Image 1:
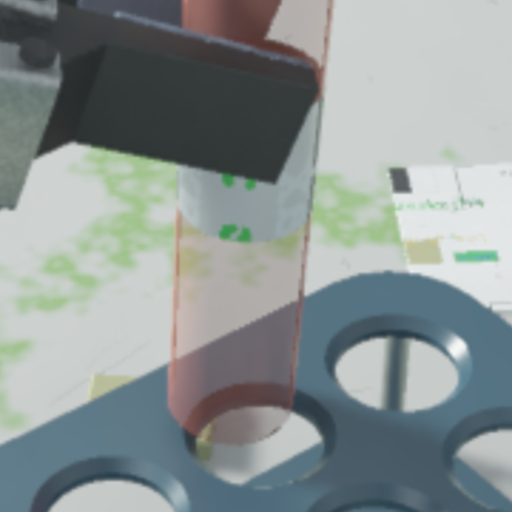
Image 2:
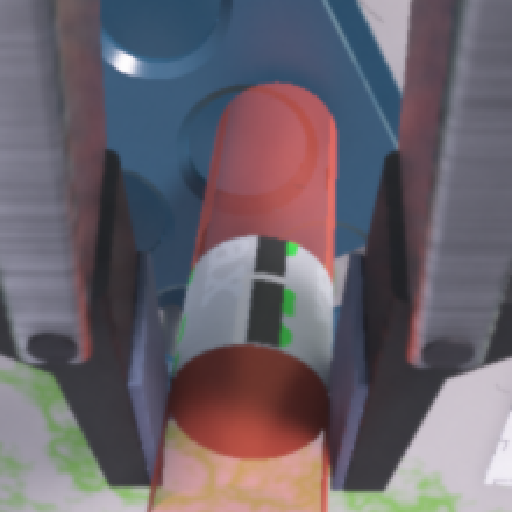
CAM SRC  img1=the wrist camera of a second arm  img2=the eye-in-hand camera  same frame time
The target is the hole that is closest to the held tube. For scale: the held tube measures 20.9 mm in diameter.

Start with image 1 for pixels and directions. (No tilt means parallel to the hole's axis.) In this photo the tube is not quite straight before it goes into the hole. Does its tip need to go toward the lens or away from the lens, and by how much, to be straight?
Toward the lens, 2°
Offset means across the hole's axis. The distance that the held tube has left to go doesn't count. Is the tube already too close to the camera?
No
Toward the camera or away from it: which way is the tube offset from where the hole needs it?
Away
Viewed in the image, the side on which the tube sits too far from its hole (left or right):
Left
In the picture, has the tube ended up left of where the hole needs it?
Yes
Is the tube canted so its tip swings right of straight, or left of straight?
Left
